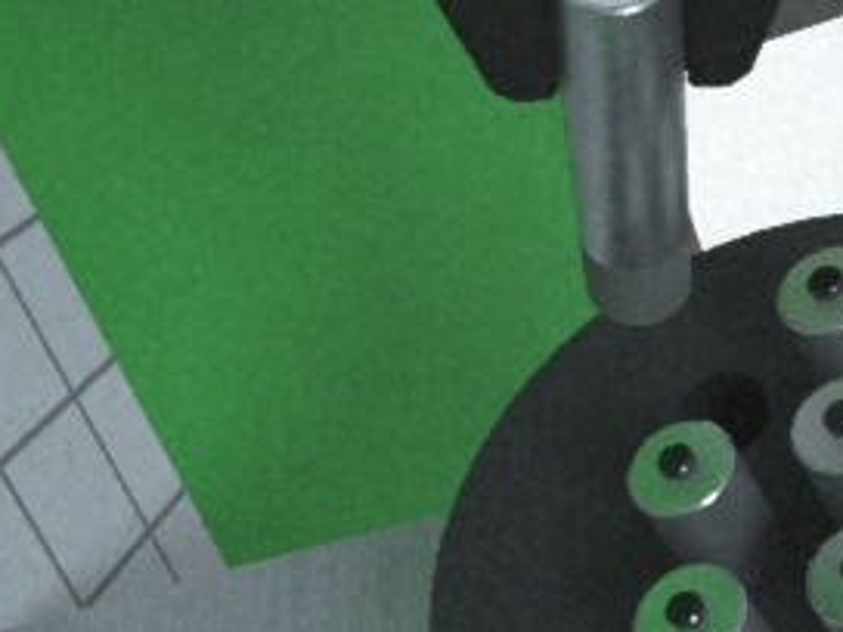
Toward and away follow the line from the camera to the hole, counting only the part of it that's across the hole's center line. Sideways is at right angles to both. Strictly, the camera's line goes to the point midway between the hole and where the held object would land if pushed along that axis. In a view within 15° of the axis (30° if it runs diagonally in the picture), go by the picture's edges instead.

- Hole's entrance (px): (720, 415)
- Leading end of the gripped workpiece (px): (638, 281)
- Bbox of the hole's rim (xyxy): [672, 372, 770, 459]
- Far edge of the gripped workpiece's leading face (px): (618, 242)
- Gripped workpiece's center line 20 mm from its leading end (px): (628, 155)
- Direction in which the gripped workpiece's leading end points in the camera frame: [0.01, 0.39, 0.92]
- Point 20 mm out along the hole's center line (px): (649, 296)
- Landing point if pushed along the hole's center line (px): (696, 378)
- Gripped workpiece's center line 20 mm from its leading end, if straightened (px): (553, 141)

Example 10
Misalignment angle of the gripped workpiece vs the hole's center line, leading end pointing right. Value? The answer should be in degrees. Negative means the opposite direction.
-14.2

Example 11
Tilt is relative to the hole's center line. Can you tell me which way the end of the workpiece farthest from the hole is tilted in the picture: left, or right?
Right

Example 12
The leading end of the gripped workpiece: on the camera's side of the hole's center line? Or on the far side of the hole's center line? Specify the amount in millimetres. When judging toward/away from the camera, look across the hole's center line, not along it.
6.2 mm to the far side

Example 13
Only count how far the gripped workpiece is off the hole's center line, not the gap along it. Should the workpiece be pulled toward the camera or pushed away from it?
pulled

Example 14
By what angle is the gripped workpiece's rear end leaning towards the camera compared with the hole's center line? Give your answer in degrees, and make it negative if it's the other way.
15.7

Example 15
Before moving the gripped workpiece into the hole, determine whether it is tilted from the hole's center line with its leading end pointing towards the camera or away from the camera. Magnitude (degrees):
15.7° away
